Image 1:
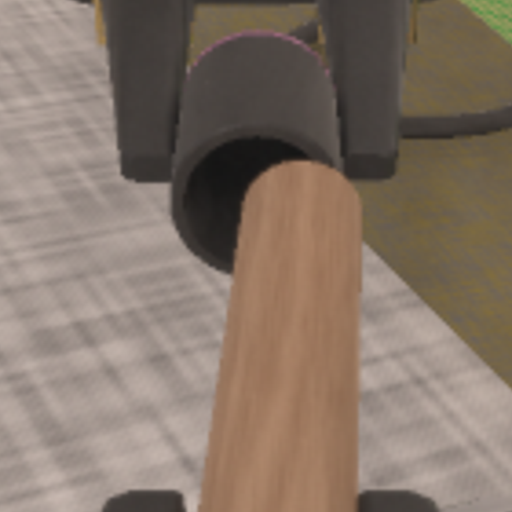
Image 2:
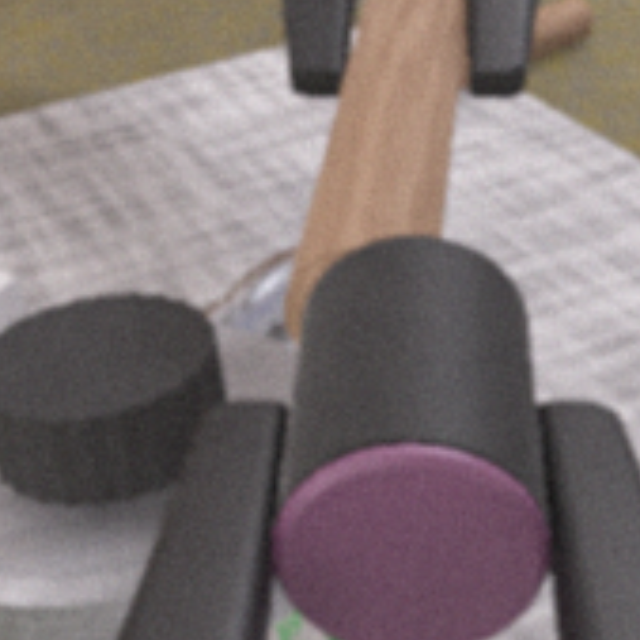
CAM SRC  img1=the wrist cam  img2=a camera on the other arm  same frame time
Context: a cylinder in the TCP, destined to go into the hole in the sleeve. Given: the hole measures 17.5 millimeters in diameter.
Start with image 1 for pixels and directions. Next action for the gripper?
Tilt the cylinder's tail end 3 degrees right and 2 degrees closer to the camera, pivoting on its tip. Move the cylinder 5.5 mm left. Then guide it straight in.
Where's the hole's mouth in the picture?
[256, 204]
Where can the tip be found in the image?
[303, 206]
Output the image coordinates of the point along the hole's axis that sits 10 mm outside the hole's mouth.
[256, 244]
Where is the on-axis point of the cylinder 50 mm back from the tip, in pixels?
[280, 475]
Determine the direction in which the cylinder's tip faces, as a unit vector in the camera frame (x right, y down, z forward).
[0.07, -0.58, 0.81]
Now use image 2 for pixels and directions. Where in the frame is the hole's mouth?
[415, 329]
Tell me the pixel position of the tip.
[356, 325]
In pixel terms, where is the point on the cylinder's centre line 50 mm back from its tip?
[398, 102]
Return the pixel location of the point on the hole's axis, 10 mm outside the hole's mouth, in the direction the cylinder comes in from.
[416, 270]
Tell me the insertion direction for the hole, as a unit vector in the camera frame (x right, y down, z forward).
[-0.01, 0.54, -0.84]
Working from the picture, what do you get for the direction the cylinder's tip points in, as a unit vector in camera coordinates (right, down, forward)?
[-0.07, 0.50, -0.86]
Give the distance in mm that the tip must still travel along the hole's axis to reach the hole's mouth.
0.5 mm
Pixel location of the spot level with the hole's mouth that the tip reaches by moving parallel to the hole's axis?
[355, 329]
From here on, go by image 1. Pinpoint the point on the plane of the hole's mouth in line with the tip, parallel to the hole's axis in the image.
[303, 204]
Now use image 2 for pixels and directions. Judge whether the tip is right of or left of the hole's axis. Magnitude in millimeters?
left, 5.5 mm
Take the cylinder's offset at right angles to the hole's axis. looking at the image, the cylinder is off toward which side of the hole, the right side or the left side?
the left side
